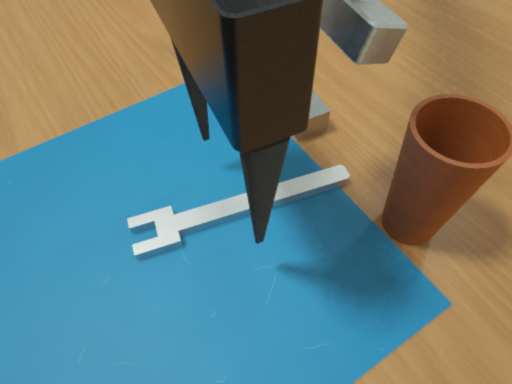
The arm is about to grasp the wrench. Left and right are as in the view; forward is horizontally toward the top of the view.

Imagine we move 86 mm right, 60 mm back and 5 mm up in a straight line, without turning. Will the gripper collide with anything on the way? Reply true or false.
false
